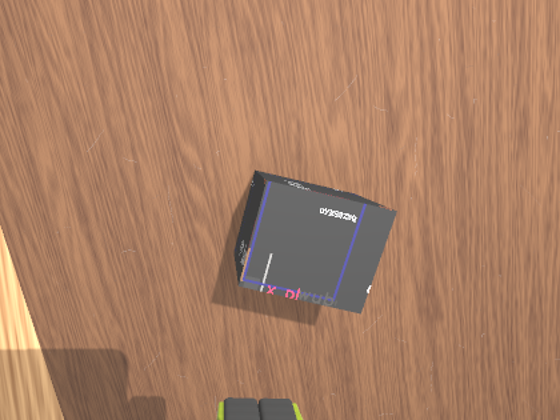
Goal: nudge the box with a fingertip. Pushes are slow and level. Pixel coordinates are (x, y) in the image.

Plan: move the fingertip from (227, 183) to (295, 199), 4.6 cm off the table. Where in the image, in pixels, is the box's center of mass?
(302, 234)

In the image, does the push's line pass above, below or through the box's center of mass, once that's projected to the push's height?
Above it

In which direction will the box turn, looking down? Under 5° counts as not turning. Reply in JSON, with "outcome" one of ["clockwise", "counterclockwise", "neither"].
{"outcome": "clockwise"}
